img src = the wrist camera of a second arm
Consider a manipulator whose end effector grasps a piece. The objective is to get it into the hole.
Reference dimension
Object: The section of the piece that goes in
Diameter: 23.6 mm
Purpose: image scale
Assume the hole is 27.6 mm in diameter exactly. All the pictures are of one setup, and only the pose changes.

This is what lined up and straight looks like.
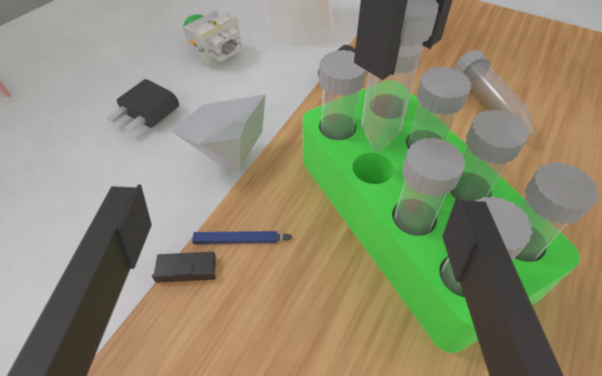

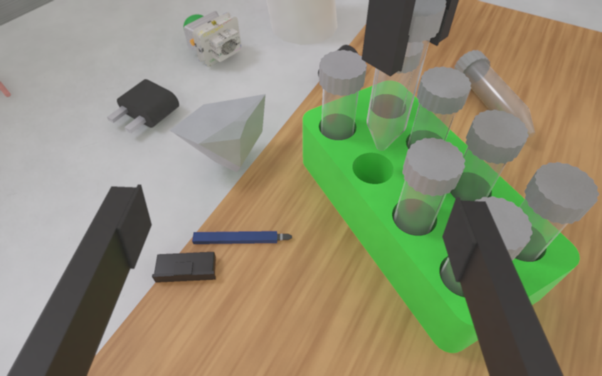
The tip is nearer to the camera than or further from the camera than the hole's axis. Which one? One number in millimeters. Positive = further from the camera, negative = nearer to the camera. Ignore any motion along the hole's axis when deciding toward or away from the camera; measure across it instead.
+1.6
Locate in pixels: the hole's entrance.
x=372, y=167
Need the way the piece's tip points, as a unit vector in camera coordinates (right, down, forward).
[-0.01, 0.62, 0.78]

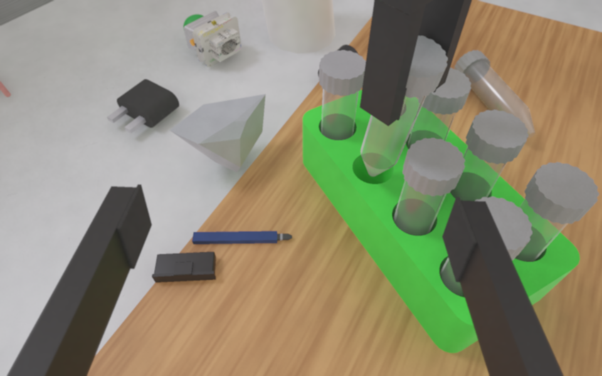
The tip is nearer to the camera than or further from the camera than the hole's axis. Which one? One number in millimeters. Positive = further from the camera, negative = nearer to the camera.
-7.3
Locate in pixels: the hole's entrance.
x=372, y=167
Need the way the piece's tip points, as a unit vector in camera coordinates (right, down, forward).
[-0.06, 0.53, 0.85]
